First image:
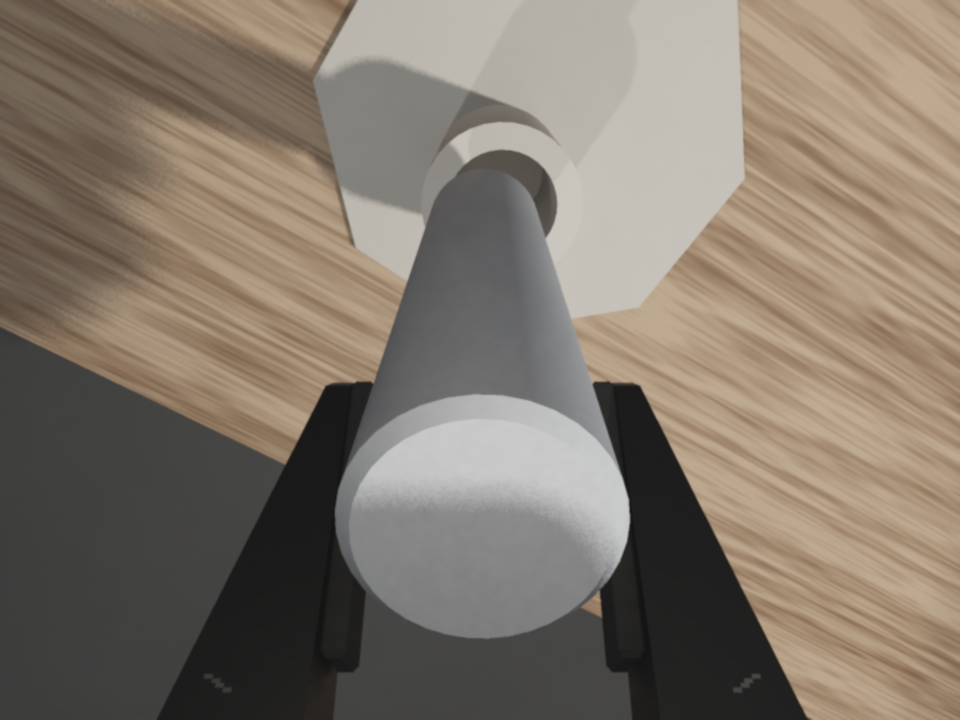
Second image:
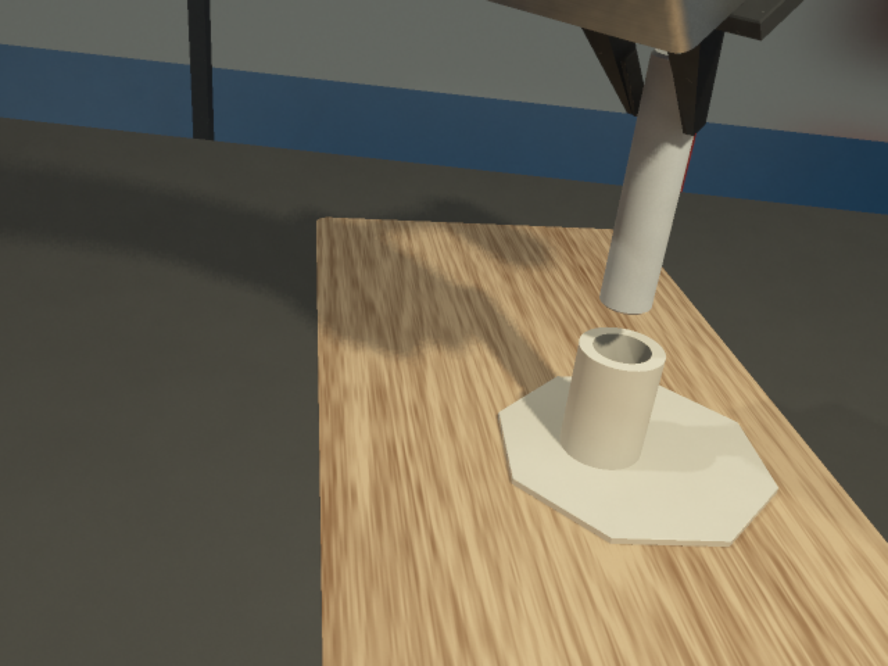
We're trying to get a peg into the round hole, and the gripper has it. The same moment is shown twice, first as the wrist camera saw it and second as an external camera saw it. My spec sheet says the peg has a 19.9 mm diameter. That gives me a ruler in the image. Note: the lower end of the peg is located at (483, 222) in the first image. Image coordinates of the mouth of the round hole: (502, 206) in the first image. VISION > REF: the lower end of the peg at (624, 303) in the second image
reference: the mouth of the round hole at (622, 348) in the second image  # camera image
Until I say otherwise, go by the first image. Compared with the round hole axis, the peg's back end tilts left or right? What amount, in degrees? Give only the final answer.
0 degrees
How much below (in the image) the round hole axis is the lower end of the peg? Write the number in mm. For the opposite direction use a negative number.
-0.6
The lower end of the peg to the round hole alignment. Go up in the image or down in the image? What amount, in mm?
0.6 mm down
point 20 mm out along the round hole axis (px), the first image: (504, 228)
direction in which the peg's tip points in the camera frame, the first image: [0.00, -0.39, 0.92]
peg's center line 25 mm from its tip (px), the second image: (638, 243)
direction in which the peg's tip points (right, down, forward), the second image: [-0.10, 0.87, 0.49]
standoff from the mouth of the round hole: 17.6 mm
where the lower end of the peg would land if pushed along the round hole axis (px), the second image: (615, 343)
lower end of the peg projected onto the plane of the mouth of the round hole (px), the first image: (483, 203)
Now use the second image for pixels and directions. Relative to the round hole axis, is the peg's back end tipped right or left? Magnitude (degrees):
0 degrees
